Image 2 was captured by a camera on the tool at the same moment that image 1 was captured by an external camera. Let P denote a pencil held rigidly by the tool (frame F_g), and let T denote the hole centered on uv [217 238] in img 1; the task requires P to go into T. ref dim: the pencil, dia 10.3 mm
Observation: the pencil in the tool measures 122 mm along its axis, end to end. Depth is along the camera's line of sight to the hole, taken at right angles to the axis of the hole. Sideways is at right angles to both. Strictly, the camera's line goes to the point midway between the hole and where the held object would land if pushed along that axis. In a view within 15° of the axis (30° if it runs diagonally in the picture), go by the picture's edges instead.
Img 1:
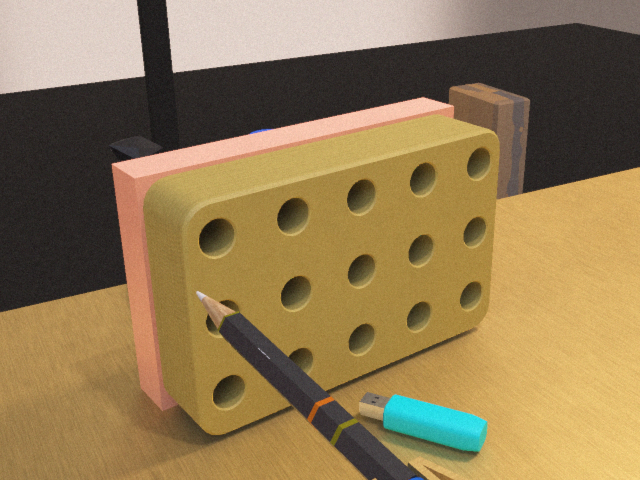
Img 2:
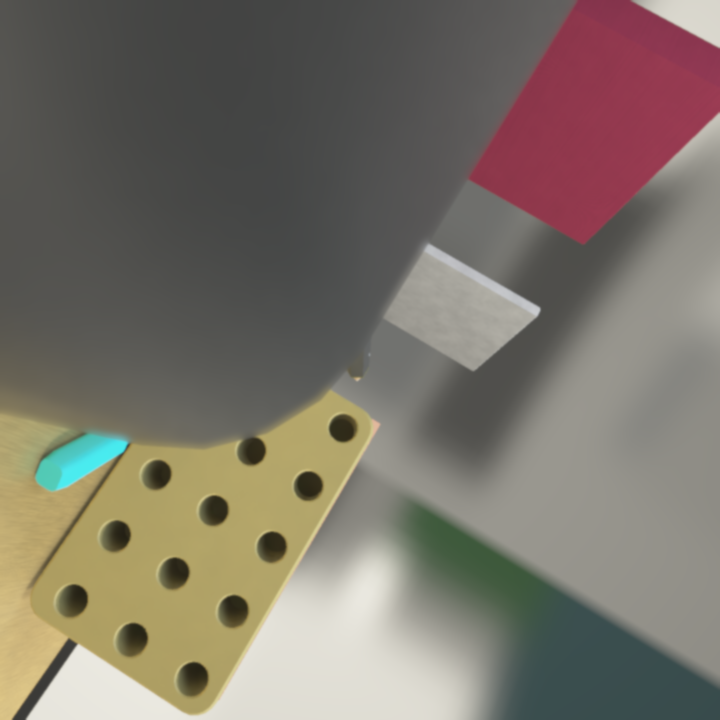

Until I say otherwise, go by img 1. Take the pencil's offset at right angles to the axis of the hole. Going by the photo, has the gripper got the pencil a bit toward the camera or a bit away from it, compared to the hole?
A bit toward the camera, 11 mm.
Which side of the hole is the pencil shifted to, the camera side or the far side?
The camera side, 11 mm.
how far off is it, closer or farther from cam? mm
closer, 11 mm
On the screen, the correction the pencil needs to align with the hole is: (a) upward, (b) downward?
(a) upward
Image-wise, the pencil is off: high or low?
Low
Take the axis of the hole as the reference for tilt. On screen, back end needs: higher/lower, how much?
Higher, 4°
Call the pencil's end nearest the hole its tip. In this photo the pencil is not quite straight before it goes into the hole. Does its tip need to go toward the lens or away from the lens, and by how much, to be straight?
Away from the lens, 2°
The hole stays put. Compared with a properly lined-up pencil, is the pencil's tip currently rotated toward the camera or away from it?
The tip is rotated 2° toward the camera.
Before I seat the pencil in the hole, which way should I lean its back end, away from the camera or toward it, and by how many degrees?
Toward the camera, by 2 degrees.
